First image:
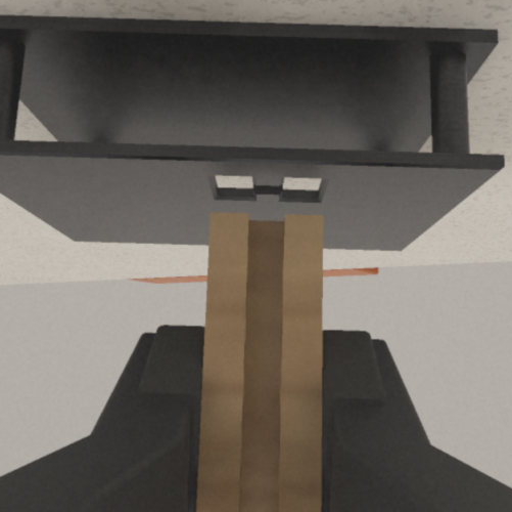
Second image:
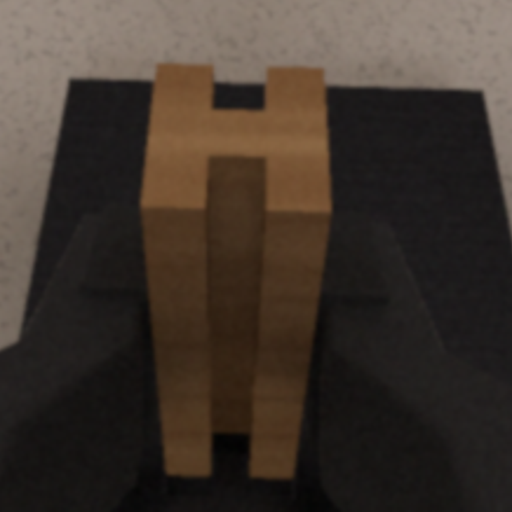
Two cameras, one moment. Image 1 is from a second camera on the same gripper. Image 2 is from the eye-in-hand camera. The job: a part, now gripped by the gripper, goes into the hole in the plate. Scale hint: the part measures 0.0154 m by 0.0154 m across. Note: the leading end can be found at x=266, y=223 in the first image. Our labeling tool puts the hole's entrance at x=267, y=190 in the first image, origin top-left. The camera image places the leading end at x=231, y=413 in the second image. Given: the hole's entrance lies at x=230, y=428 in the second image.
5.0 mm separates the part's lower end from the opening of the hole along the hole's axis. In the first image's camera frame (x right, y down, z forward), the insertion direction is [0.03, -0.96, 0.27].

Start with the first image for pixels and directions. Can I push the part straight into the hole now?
Yes. It's lined up and straight, so guide it straight in.
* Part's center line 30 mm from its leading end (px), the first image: x=260, y=444
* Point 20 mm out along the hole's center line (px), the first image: x=263, y=330
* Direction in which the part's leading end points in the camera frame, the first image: [0.03, -0.96, 0.27]
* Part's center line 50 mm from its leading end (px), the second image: x=236, y=190
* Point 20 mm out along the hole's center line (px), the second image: x=232, y=359
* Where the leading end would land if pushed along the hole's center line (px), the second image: x=230, y=428
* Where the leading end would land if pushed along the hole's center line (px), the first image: x=267, y=190
